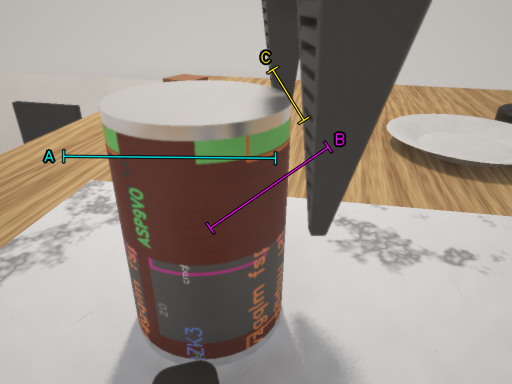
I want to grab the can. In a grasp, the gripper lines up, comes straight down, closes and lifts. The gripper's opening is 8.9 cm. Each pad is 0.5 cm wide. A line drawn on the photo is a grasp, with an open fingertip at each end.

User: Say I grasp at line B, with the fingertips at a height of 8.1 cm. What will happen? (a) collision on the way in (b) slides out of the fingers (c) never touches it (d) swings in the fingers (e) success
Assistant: b
